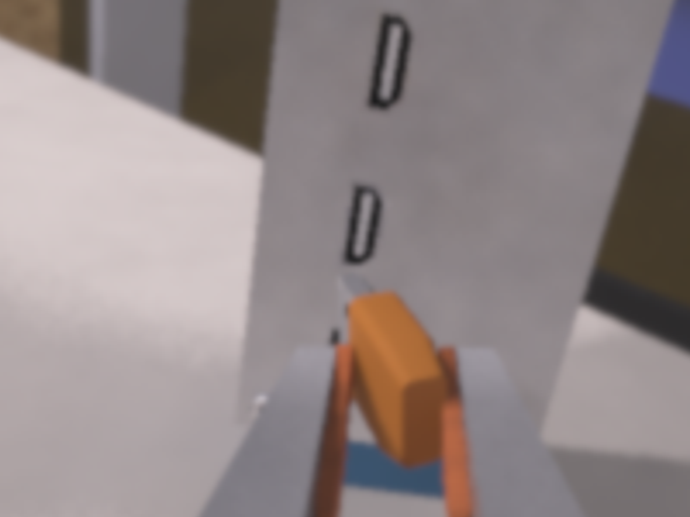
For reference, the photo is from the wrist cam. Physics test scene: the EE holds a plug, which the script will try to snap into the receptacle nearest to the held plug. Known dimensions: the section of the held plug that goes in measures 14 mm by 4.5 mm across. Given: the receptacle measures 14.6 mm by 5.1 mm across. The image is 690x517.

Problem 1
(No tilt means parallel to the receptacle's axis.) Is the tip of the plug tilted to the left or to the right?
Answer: The tip is tilted to the left.
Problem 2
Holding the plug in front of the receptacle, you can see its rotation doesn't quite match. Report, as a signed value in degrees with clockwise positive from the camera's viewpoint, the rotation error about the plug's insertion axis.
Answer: -9 degrees
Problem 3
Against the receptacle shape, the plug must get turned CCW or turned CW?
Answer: CW
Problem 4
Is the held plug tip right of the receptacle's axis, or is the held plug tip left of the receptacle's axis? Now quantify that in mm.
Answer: 0.0 mm
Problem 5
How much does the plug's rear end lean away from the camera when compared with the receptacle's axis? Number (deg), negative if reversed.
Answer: -3
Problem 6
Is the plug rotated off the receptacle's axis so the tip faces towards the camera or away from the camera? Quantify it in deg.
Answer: 3 deg away
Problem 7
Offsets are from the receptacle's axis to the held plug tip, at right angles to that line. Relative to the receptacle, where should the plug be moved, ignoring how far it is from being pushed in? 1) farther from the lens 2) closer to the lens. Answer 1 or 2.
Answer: 2
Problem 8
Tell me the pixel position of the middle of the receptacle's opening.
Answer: [363, 227]
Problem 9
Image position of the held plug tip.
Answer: [353, 313]
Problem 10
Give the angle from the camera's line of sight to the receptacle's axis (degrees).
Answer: 25
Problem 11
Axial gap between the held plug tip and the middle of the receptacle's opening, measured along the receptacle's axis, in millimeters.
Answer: 17.9 mm
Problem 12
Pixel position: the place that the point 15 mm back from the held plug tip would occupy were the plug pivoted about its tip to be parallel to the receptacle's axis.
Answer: [346, 372]
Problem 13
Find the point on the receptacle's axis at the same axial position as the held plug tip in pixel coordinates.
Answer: [357, 278]
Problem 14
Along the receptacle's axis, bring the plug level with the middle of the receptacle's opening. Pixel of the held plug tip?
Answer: [359, 259]
